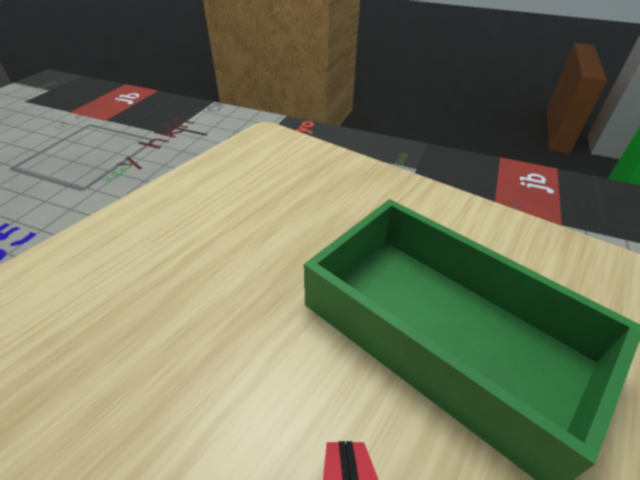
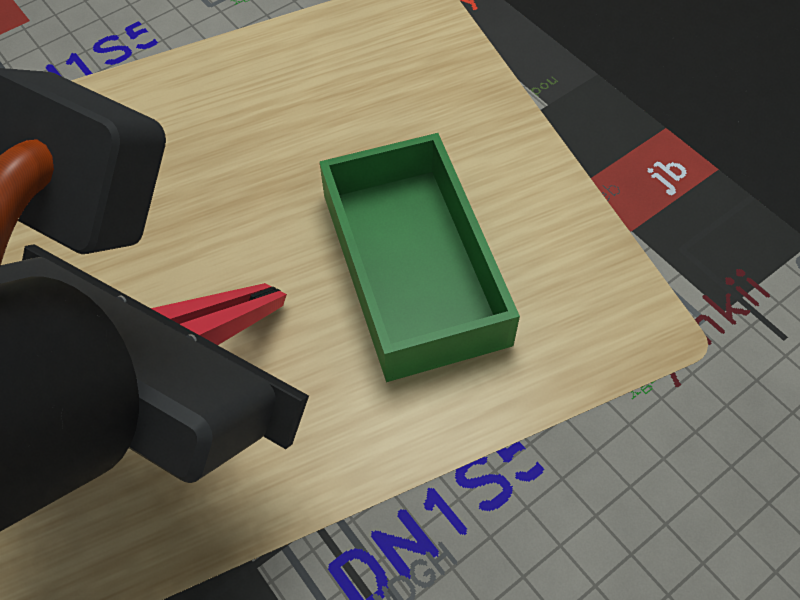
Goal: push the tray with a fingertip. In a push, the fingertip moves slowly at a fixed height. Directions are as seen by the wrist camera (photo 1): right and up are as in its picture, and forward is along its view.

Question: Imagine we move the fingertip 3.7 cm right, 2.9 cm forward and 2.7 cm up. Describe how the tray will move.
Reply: It slides along with almost no turn.
